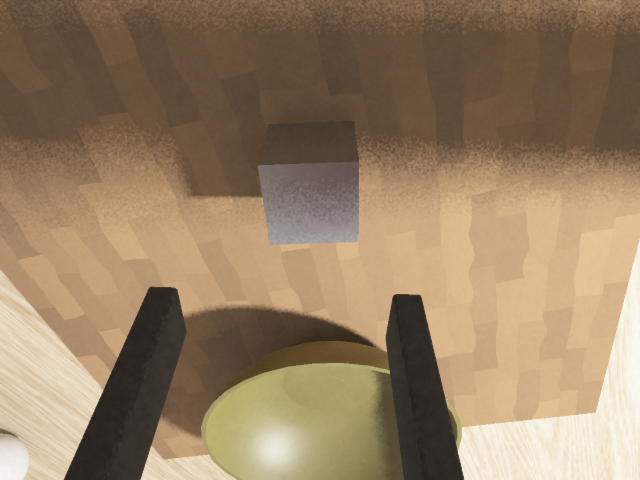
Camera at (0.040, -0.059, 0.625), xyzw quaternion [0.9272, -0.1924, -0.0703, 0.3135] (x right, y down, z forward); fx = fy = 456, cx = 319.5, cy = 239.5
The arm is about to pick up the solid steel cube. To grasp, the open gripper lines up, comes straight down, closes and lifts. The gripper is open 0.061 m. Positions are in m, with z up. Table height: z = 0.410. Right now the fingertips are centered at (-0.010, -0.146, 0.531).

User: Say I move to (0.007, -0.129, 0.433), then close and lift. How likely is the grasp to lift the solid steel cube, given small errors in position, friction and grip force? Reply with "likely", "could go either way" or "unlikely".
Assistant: unlikely

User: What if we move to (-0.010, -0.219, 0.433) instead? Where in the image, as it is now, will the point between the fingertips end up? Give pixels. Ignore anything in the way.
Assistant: (355, 267)

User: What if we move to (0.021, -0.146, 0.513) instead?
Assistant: (378, 243)

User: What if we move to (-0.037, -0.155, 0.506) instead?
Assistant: (234, 298)

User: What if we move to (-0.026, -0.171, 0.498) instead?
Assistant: (282, 302)
